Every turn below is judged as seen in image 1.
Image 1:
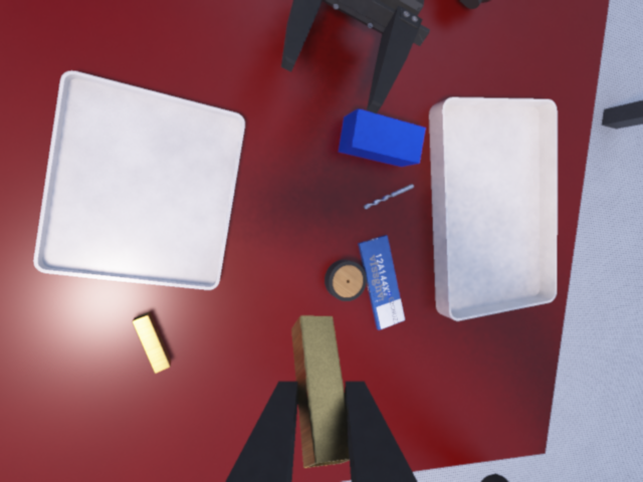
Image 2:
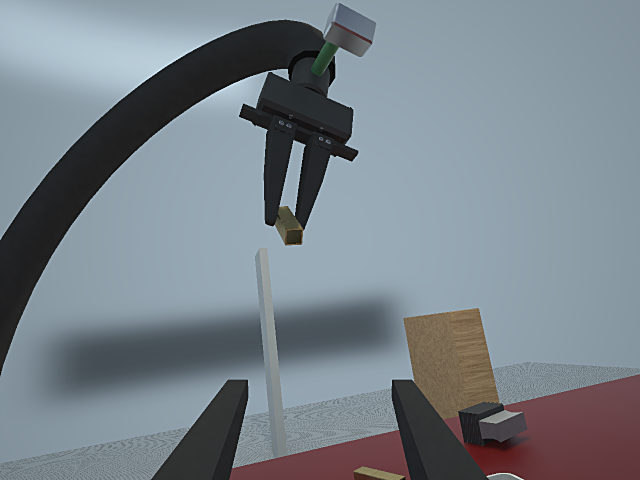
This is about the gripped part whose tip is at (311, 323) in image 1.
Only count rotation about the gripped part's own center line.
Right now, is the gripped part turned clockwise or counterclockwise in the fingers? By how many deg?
18° clockwise
